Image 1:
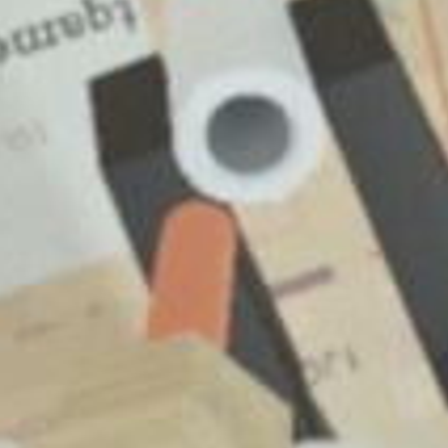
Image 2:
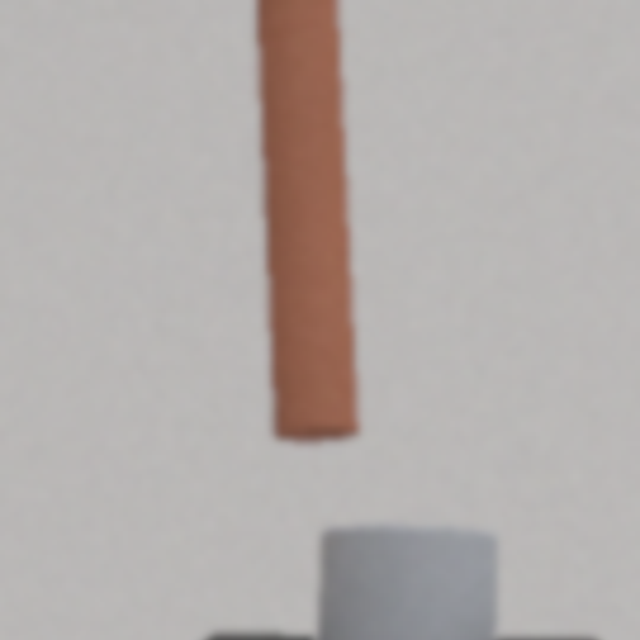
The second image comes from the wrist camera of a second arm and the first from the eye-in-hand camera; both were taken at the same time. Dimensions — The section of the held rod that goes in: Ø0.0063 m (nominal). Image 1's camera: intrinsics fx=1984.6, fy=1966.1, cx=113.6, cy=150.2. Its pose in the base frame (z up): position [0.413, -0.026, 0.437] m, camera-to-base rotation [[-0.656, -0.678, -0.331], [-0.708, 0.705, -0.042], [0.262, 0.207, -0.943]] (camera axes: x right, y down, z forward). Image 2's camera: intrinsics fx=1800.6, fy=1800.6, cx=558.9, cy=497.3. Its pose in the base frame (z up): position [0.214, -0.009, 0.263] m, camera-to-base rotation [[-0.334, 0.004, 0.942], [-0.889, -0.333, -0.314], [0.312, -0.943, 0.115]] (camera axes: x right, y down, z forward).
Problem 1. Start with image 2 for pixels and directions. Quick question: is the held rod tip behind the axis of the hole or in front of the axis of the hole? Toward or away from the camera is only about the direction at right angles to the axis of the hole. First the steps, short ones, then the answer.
Image 2: tip at [316, 434], hole at [410, 531]
Image 1: tip at [199, 235], hole at [249, 137]
Let g be the gap along the axis, d the offset away from image 2's camera, and s the offset to the right in image 2
s ≈ -7.3 mm
In image 2 it looks 7.0 mm out along the axis: 1.0 g - 0.08 d = 7.0
In image 1 it looks 7.6 mm out along the axis: 0.34 g - 0.9 d - 0.26 s = 7.6
Solving: g = 6.7 mm, d = -3.8 mm
Final answer: In front
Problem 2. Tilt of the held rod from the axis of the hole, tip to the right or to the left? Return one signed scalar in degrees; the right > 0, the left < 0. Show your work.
Tip at [316, 434]
30 mm back along its center line: [299, 48]
If it were straight, that would be at [331, 42]
The difference has a component of 32.3 px to the left
At about 13.27 px/mm, that's 32.3 / 13.27 = 2.4 mm
Its rear end leans asin(2.4 / 30) = 5° that way, so its tip points to the right
Final answer: 5
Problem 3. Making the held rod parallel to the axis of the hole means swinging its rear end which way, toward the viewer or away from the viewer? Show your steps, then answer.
Tip at [316, 434]
30 mm back along its center line: [299, 48]
If it were straight, that would be at [331, 42]
The difference has a component of 6.3 px away from the viewer
At about 4.54 px/mm, that's 6.3 / 4.54 = 1.4 mm
Its rear end leans asin(1.4 / 30) = 3° that way, so its tip points toward the viewer
Final answer: Toward
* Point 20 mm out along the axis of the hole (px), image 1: [265, 219]
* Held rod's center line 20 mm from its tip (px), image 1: [185, 330]
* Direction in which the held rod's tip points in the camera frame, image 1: [0.09, -0.33, 0.94]
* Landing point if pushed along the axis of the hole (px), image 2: [313, 524]
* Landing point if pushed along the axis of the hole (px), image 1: [196, 207]
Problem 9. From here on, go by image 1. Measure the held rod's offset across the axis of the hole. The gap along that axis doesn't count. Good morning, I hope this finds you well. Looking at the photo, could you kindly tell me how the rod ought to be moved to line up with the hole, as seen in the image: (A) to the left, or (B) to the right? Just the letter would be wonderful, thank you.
B
